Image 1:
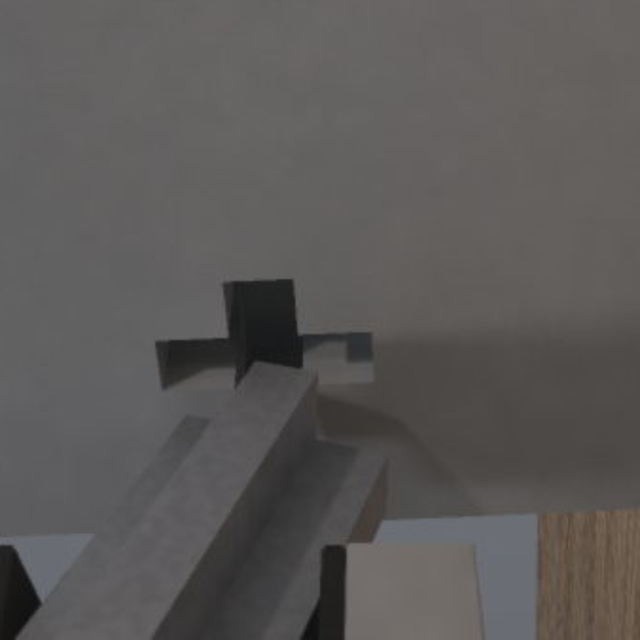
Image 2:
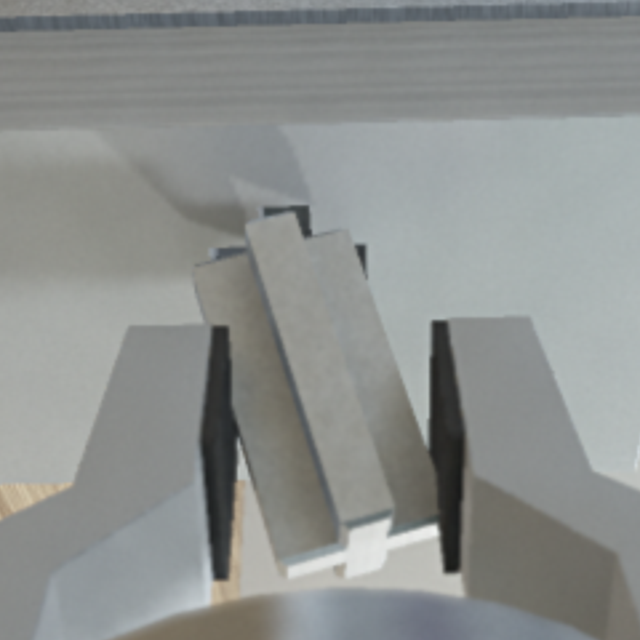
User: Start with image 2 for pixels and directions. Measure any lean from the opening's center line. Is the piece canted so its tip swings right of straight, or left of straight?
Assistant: Left
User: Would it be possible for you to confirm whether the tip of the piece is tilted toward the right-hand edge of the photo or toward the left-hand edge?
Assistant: It is tilted toward the left-hand edge.
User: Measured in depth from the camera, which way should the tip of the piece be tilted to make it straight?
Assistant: Away from the camera
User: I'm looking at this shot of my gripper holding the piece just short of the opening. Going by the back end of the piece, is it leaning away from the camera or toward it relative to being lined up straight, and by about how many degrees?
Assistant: Away from the camera, 15°
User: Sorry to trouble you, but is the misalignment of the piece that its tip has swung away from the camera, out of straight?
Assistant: No
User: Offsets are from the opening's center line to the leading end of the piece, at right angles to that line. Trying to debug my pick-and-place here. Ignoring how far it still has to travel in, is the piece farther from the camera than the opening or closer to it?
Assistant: Closer
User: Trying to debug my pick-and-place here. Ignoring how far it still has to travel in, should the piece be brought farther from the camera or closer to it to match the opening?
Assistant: Farther
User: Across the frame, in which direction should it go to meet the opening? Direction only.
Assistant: right
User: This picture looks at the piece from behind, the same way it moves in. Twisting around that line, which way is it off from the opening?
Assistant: Clockwise.
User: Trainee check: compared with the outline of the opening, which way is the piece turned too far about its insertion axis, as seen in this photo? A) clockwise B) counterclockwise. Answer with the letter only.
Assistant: A
